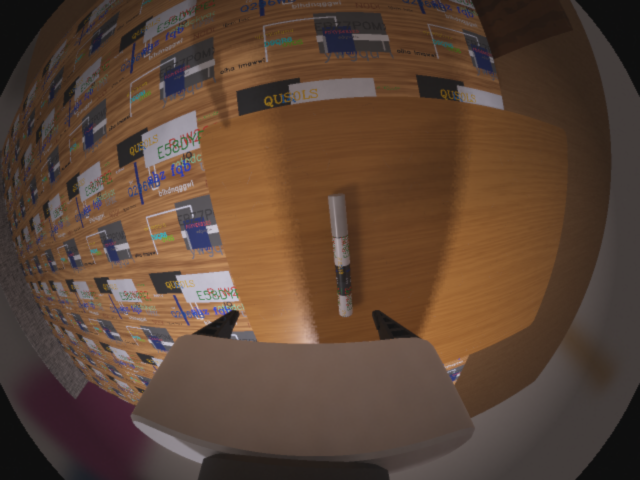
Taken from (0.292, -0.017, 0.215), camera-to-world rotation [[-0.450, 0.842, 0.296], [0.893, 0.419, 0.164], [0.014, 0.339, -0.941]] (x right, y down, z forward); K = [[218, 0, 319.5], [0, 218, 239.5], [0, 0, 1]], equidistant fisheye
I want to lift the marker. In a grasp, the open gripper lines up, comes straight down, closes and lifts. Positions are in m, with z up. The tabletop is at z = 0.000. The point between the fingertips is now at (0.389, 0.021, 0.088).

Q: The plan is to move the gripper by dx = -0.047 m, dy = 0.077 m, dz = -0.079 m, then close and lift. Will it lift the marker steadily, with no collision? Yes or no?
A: No

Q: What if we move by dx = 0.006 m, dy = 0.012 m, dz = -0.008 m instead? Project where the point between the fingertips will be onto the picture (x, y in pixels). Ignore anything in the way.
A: (315, 318)

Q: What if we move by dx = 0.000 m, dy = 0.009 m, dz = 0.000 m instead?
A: (315, 319)

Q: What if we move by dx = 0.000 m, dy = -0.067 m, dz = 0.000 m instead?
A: (220, 277)

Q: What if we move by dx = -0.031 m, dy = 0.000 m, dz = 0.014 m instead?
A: (324, 294)

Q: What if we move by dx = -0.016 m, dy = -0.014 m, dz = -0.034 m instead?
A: (299, 269)

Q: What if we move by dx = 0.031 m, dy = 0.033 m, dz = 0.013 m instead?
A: (325, 363)

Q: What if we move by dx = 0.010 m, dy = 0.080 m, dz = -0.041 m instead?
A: (373, 321)

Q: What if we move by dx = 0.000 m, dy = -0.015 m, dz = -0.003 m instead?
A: (285, 305)
